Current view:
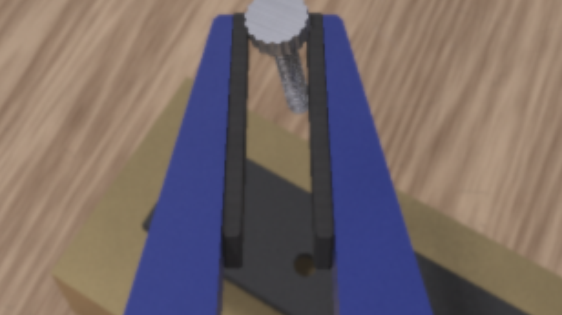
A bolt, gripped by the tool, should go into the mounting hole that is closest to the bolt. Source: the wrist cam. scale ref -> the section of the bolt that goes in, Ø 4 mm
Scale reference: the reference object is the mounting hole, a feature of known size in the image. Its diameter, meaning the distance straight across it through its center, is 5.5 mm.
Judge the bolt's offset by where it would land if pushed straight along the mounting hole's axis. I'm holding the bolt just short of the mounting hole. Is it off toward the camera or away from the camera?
It's off toward the camera.
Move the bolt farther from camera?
Yes
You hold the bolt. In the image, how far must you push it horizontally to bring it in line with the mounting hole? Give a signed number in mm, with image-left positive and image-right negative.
-2.2 mm
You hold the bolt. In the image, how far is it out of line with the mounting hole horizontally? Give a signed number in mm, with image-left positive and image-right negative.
+2.2 mm
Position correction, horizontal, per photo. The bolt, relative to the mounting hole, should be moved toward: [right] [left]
Right
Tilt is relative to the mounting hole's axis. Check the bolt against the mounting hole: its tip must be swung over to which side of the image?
Left
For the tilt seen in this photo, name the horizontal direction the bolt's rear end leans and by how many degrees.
Left, 8.2°
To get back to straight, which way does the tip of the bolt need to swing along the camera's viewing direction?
Away from the camera
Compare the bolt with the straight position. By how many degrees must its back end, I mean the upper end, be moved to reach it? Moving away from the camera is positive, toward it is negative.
-2.3°
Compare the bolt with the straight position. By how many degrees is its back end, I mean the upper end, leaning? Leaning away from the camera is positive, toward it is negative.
+2.3°
